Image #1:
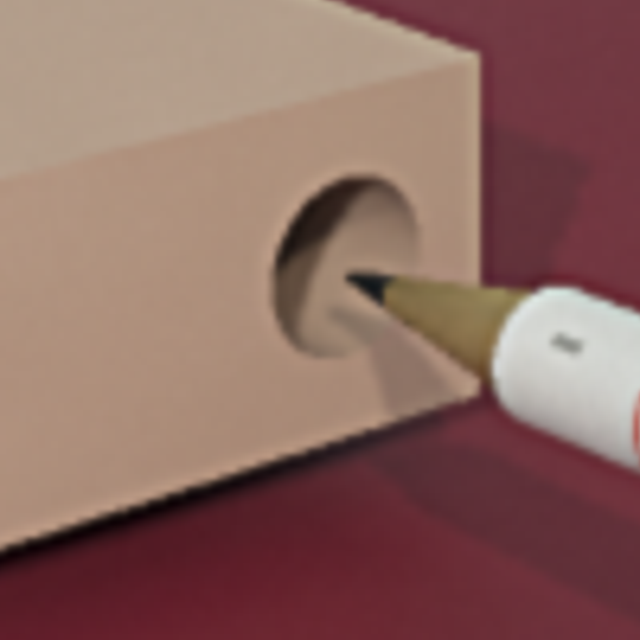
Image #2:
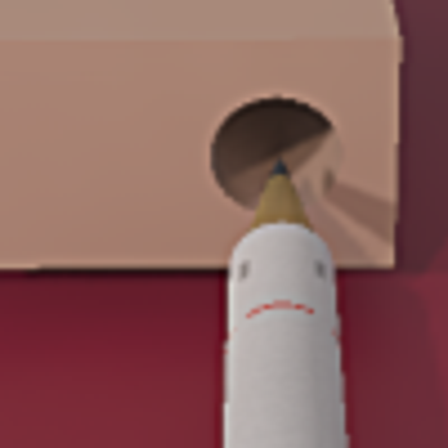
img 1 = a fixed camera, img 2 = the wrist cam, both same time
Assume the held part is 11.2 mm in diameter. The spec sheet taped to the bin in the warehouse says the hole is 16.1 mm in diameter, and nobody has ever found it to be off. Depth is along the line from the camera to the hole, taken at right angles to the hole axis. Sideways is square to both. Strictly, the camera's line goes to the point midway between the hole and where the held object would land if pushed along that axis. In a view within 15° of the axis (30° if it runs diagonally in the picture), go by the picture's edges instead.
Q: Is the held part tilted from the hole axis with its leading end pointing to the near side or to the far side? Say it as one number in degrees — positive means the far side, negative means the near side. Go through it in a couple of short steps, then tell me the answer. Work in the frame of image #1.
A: If it were straight, the held part would be seen about 43° from end-on
It's seen about 41° from end-on
Its tail end leans 43 - 41 = 2° to the near side, so its leading end points to the far side
Answer: 2
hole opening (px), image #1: [346, 267]
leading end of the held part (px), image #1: [352, 276]
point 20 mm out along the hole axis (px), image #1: [502, 338]
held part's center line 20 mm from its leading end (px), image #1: [504, 338]
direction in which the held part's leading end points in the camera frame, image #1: [-0.58, -0.13, 0.81]
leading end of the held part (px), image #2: [279, 164]
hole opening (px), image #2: [276, 156]
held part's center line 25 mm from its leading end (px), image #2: [281, 267]
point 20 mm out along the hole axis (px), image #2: [280, 244]
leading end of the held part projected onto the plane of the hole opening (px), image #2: [279, 163]
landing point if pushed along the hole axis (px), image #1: [350, 276]
